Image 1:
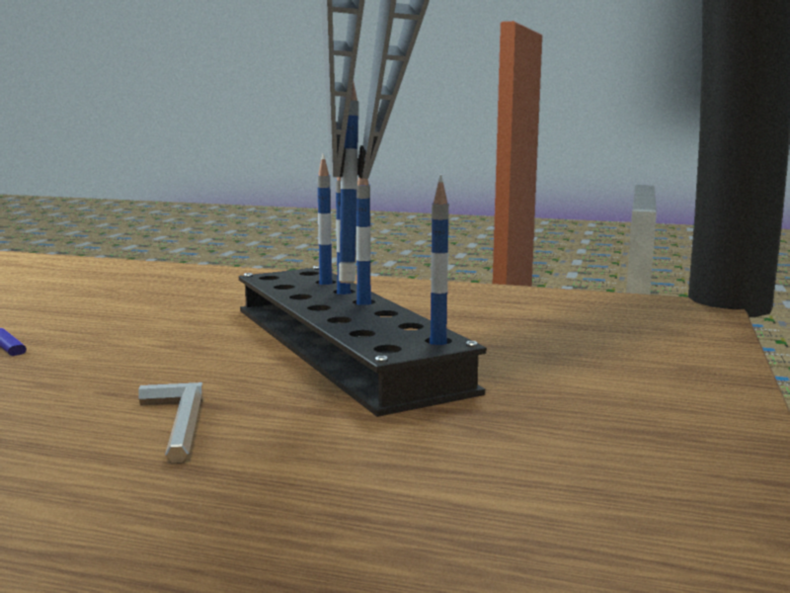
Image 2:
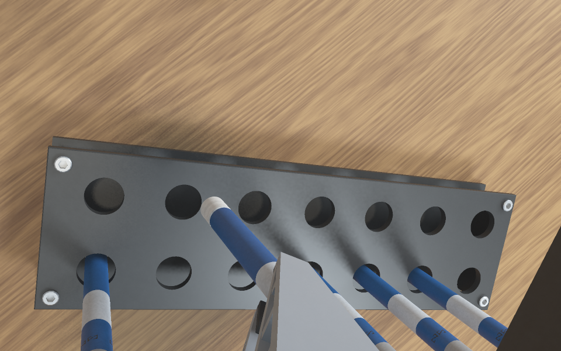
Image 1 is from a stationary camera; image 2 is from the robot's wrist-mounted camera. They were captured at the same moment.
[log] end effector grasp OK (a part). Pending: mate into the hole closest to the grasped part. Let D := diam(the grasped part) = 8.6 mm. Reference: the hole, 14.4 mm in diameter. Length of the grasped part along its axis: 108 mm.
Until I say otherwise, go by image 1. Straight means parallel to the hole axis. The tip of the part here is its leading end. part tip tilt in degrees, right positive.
-2
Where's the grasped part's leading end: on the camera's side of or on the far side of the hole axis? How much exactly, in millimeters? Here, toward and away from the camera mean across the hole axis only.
1 mm to the far side
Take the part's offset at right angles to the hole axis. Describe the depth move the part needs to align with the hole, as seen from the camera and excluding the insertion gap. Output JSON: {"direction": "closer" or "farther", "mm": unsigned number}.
{"direction": "closer", "mm": 1}
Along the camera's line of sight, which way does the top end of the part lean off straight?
Away from the camera
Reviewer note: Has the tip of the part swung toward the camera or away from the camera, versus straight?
The tip has swung 9° toward the camera.
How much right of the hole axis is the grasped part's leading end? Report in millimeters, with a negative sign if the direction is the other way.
-8
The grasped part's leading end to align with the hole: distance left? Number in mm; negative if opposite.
-8
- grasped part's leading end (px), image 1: x=347, y=282
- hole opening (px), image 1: x=362, y=333
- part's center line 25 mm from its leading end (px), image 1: x=348, y=235
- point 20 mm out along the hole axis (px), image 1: x=361, y=297
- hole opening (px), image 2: x=183, y=202
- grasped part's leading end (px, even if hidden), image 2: x=211, y=207
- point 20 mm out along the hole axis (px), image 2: x=192, y=217
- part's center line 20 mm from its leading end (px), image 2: x=232, y=231
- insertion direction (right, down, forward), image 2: [-0.33, -0.22, 0.92]
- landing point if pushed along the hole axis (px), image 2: x=197, y=187
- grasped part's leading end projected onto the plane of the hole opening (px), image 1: x=347, y=333
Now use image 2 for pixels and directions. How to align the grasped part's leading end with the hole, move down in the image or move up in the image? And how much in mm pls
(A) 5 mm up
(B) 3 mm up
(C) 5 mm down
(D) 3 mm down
C
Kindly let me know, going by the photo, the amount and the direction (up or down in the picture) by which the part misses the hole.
Up, 5 mm
